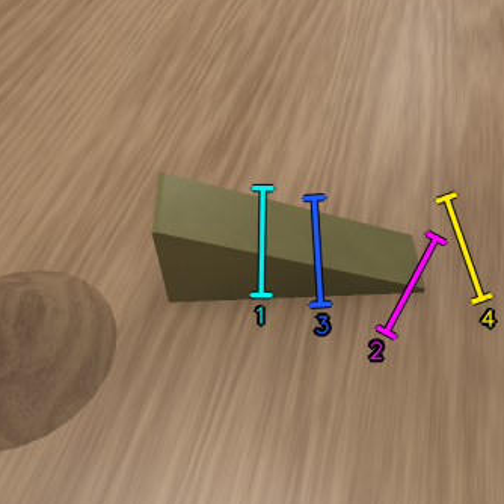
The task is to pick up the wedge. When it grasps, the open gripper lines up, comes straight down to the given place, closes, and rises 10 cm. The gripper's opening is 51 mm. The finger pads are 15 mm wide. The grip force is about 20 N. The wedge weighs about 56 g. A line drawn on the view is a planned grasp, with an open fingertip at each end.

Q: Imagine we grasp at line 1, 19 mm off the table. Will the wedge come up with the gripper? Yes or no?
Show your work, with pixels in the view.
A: Open fingertips: (262, 188) and (261, 295)
Way in: clear.
The fingers overlap it by 13 mm from their tips.
Width at the pads: 26 mm
Once gripped, the pads press on it head-on.
Weight: about 56 g
Center of mass: (260, 248), 1 mm horizontally from the middle of where it's gripped
The pads can hold that.
Answer: Yes
